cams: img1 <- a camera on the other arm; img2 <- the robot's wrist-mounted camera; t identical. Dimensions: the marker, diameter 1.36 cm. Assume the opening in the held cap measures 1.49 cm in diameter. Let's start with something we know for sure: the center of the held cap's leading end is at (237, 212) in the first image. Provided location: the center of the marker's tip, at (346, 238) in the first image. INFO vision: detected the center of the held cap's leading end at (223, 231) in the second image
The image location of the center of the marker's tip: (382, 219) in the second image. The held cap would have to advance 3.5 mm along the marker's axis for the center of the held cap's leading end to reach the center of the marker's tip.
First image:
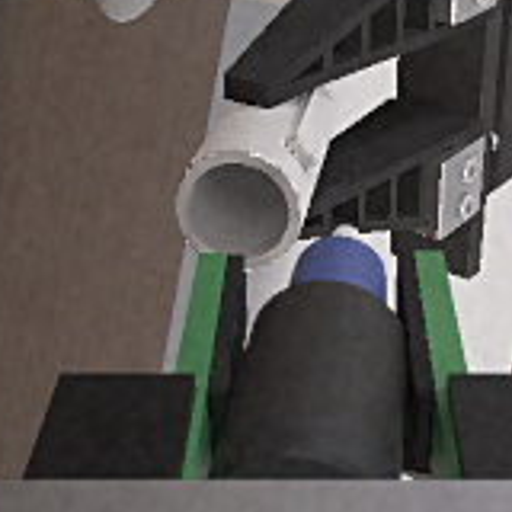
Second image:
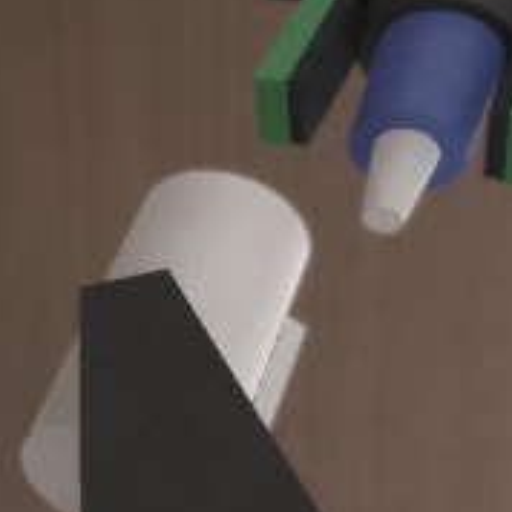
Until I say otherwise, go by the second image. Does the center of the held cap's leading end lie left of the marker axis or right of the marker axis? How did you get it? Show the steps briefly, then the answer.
Leading end at (223, 231), marker at (382, 219)
Gap along the axis ≈ 3.5 mm
Pushed straight on, it lands at (232, 209)
Its miss has a component of 143.0 px left
Scale that way ≈ 9.64 px/mm
Offset = 143.0 / 9.64 = 14.8 mm
So: left

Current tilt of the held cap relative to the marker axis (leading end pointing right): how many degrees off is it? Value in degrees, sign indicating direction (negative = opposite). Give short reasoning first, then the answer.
Leading end at (223, 231)
10 mm back along its center line: (196, 292)
If it were straight, that would be at (195, 296)
The difference has a component of 0.1 px left
At about 9.55 px/mm, that's 0.1 / 9.55 = 0.0 mm
Its tail end leans asin(0.0 / 10) = 0° that way
So: 0

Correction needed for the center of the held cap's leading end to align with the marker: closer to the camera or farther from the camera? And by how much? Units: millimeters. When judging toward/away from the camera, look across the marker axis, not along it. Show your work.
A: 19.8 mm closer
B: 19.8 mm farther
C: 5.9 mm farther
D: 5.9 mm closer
The second image: leading end at (223, 231), marker at (382, 219)
The first image: leading end at (237, 212), marker at (346, 238)
Let g be the gap along the axis, d the offset away from the second image's camera, and s the offset to the right in the second image
s ≈ -14.8 mm
In the second image it looks 5.9 mm out along the axis: 0.74 g + 0.67 d + 0.04 s = 5.9
In the first image it looks -15.9 mm across the axis (right is positive): -0.39 d + 0.92 s = -15.9
Solving: g = 3.5 mm, d = 5.9 mm
So: D

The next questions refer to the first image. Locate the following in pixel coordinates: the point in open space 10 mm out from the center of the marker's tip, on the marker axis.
(351, 206)

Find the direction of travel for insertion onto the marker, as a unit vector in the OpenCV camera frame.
[-0.11, 0.52, -0.85]

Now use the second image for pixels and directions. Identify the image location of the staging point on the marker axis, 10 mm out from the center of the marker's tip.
(358, 288)

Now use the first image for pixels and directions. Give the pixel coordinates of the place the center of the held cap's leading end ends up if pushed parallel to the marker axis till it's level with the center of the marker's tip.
(233, 223)

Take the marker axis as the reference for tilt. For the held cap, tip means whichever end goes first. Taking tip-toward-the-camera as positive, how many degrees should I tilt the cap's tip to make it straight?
-3 degrees

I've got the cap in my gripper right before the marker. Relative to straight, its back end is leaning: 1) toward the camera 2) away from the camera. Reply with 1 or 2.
2

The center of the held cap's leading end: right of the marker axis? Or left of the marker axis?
left
